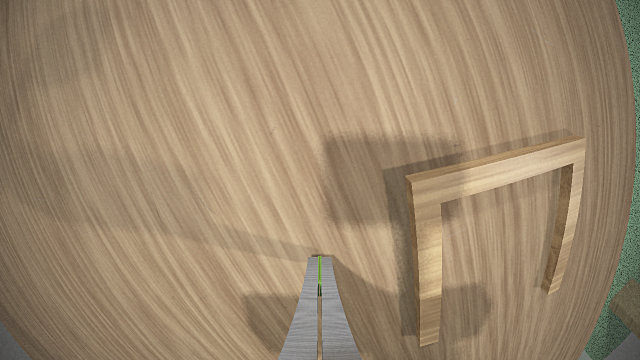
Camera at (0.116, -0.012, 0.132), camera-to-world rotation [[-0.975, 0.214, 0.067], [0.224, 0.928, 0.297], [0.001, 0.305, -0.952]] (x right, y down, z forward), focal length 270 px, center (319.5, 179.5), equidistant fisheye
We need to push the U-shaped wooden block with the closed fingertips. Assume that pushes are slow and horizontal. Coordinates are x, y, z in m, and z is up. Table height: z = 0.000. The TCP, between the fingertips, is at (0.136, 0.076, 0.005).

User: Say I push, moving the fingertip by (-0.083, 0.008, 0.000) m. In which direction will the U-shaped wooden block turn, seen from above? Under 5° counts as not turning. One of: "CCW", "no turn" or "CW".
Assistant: no turn
